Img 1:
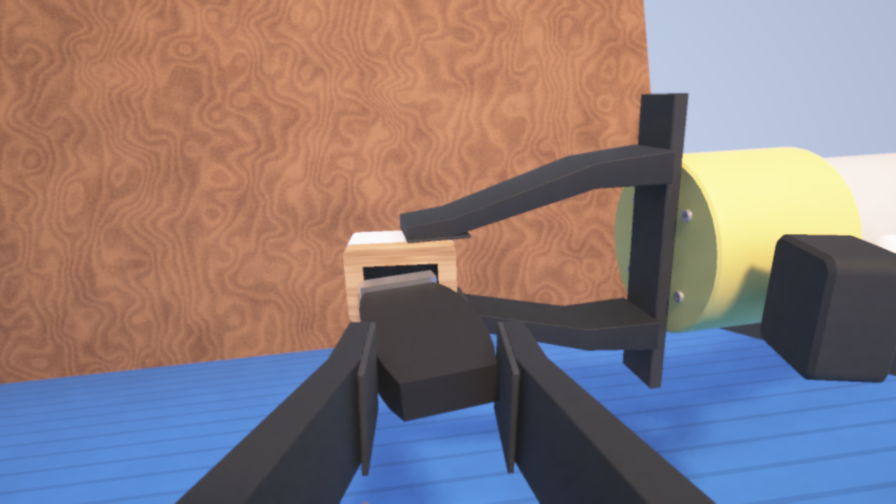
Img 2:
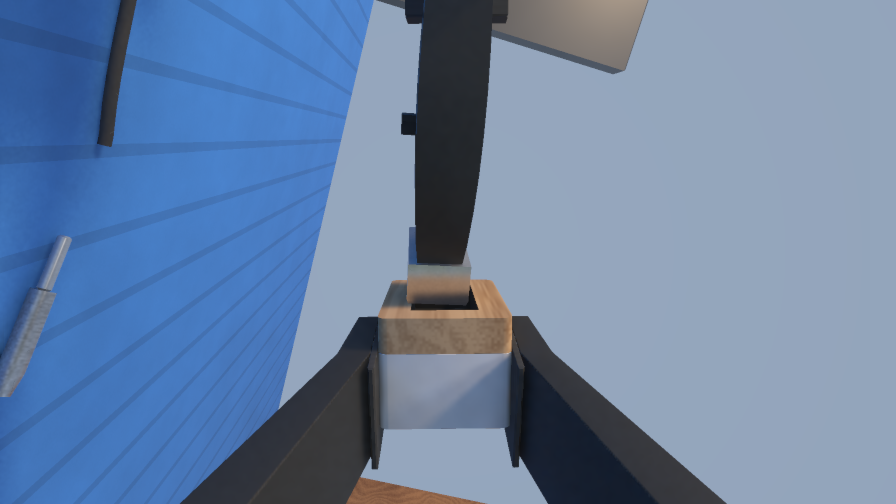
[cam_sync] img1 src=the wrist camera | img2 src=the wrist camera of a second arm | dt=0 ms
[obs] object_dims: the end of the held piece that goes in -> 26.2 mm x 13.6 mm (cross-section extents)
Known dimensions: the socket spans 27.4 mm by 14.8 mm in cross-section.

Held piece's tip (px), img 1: (396, 292)
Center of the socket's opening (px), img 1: (401, 284)
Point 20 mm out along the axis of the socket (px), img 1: (398, 305)
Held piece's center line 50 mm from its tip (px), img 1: (425, 345)
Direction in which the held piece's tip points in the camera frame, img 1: [-0.25, -0.21, 0.94]
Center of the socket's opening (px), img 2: (443, 296)
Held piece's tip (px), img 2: (434, 281)
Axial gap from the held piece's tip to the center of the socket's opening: 3.2 mm
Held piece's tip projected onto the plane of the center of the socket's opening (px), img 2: (434, 294)
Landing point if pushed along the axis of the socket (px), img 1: (397, 289)

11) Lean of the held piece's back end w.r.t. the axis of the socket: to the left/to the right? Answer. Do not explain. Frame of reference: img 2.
Right

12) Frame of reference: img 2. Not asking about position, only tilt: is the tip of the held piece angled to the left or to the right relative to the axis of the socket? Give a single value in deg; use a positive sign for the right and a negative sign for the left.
-4

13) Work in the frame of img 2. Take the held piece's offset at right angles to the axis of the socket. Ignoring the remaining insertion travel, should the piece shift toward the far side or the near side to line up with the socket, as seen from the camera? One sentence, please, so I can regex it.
It should shift toward the near side.

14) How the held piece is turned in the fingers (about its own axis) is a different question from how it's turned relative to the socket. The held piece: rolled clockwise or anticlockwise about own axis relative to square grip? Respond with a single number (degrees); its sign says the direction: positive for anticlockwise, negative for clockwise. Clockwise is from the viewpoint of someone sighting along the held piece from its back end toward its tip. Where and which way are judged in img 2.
6

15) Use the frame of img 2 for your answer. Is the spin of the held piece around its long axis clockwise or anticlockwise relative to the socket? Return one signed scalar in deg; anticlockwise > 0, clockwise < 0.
2

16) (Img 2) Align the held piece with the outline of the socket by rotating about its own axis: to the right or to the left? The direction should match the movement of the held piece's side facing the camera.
Left

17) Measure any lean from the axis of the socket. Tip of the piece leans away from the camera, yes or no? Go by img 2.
Yes

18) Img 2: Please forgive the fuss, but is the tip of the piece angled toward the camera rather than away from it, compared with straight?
No

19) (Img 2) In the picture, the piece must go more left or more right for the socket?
More right

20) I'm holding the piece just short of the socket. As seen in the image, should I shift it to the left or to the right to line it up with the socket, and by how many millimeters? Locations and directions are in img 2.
To the right, 2.1 mm

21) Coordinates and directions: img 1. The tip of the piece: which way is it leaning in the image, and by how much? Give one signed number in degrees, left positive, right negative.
11°

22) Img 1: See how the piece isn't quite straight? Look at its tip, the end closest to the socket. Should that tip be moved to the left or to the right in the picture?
Right

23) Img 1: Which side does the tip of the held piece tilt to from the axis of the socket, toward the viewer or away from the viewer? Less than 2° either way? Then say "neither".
Away

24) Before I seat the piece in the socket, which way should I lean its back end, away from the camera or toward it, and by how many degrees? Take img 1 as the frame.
Away from the camera, by 6 degrees.
